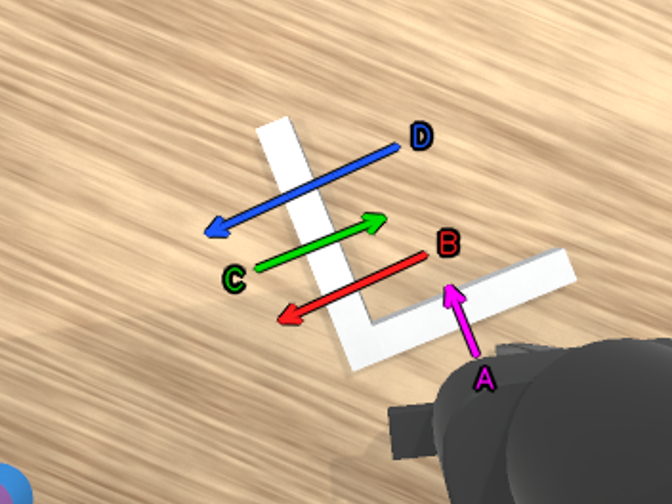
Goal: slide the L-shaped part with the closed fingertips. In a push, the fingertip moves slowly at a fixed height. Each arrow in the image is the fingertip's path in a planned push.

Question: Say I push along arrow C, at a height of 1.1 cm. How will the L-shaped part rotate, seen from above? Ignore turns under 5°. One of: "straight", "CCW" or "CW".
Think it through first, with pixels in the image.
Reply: The push goes from (257, 268) to (382, 218).
In the image, it goes mostly right.
The center of mass is at (388, 268).
The push's line passes above the center of mass.
Pushing right, above the center of mass, turns it clockwise.
Answer: CW
